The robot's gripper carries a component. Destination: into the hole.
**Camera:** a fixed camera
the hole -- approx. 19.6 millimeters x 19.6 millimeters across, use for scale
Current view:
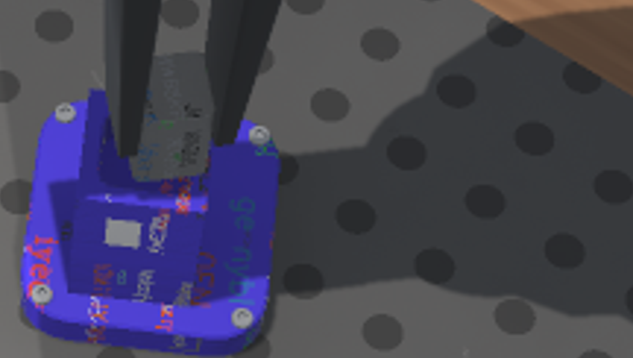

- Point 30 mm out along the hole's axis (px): [156, 74]
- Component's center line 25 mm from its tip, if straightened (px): [172, 83]
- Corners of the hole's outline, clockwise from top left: [106, 106], [195, 117], [187, 193], [97, 183]

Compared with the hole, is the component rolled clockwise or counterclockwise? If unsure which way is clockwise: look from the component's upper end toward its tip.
Counterclockwise

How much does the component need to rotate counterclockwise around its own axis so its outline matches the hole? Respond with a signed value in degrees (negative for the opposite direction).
-15.6

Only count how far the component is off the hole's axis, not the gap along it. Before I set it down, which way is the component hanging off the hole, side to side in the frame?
Right

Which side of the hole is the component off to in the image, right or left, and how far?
Right, 4 mm

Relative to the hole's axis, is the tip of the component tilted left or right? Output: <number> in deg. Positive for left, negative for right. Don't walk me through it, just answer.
-0.1

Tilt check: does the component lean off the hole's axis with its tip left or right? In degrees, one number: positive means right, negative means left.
0.1
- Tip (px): [163, 146]
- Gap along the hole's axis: 5 mm
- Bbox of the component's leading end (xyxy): [121, 110, 207, 183]
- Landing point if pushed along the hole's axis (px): [162, 158]
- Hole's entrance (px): [147, 149]
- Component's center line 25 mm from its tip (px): [171, 88]

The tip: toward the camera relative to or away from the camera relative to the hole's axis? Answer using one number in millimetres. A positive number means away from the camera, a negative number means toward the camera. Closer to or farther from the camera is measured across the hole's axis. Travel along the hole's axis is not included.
-2
